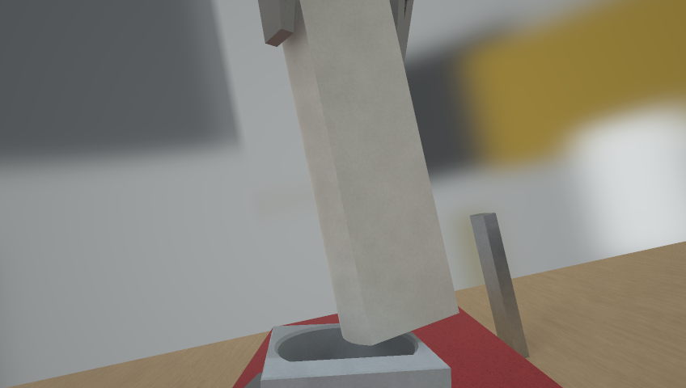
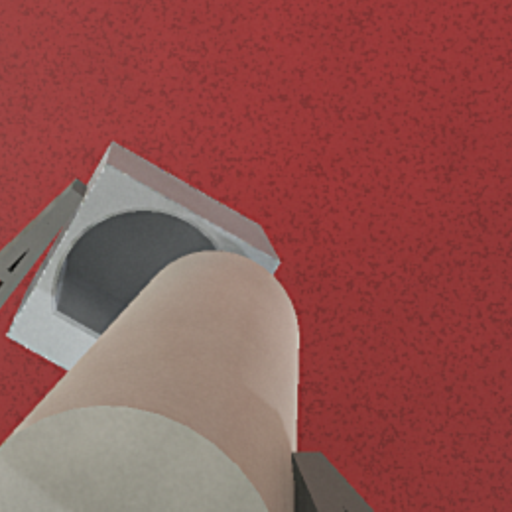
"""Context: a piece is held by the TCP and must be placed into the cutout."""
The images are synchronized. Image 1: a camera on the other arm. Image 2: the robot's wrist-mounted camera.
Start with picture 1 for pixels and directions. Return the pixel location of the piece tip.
x=399, y=321
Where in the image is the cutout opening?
x=346, y=342
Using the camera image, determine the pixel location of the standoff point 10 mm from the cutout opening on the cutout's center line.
x=346, y=310
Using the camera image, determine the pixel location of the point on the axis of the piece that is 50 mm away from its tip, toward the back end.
x=368, y=174
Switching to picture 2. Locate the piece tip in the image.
x=215, y=334
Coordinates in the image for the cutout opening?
x=143, y=299
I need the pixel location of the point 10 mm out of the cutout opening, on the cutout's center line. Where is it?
x=143, y=312
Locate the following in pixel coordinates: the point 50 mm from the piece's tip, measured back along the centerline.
x=189, y=399
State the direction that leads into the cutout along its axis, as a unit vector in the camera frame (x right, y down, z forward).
[-0.01, -0.03, 1.00]
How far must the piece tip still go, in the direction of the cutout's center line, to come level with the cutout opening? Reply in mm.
5.0 mm
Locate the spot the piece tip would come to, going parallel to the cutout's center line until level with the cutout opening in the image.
x=214, y=326
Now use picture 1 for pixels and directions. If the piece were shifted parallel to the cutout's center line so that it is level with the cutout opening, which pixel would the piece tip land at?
x=400, y=337
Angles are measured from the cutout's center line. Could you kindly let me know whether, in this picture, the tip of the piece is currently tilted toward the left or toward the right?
The tip is tilted toward the right.
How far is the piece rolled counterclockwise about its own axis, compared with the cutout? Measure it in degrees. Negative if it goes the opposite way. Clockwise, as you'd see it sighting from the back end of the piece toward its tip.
15
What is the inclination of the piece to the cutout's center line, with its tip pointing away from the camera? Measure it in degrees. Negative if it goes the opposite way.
2
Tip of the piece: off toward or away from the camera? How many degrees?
Away, 2°
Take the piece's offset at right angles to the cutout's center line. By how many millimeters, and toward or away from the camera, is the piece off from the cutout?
6.2 mm away from the camera.
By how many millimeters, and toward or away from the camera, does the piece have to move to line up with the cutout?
6.2 mm toward the camera.
